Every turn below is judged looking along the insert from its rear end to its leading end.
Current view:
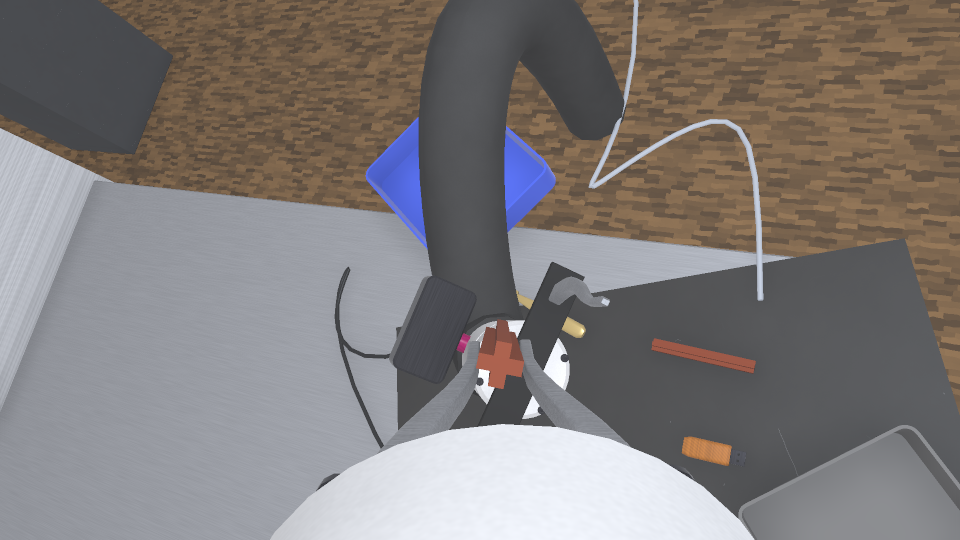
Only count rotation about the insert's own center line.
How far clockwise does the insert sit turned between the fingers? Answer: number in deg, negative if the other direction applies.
13.0

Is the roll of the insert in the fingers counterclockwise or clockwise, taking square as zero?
clockwise
